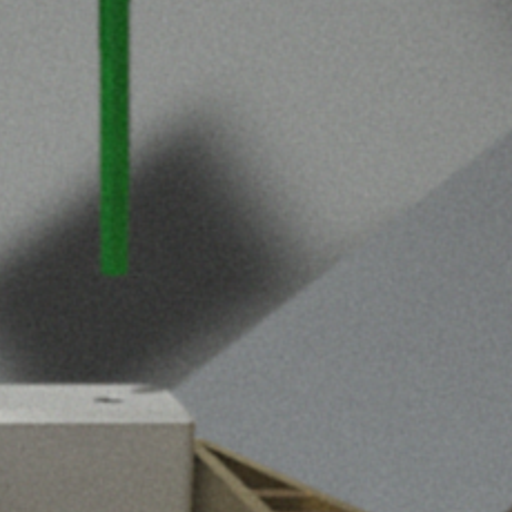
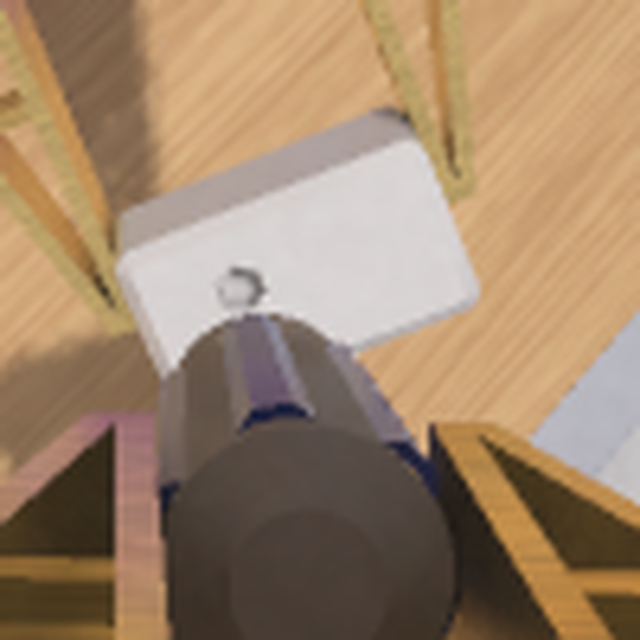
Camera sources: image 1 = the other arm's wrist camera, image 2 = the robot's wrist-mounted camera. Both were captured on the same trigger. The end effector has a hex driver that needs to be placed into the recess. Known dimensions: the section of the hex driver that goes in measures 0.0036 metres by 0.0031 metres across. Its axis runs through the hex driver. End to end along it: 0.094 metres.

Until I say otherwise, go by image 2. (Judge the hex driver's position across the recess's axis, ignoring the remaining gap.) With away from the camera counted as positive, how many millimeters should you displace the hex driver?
1.2 mm
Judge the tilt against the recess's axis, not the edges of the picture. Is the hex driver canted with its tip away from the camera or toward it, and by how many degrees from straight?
Tip away from the camera, 13°
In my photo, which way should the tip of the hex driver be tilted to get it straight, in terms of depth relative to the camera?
Toward the camera
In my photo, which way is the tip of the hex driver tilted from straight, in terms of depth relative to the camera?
Away from the camera
